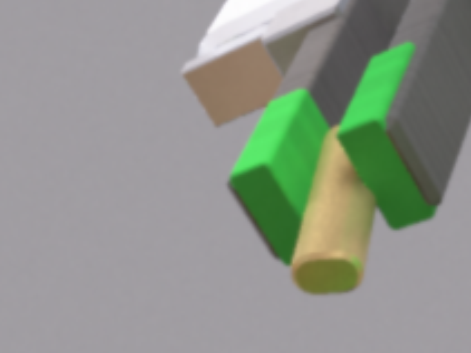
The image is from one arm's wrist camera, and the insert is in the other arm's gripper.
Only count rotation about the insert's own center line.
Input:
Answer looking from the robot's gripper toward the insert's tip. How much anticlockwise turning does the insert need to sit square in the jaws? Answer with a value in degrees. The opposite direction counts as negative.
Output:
-21
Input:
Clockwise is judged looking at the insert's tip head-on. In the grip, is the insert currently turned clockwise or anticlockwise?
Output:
Clockwise
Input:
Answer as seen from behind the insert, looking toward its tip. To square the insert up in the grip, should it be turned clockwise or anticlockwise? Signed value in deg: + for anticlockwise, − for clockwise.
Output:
-21
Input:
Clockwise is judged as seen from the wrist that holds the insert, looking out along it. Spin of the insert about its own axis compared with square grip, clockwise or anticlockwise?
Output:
Anticlockwise
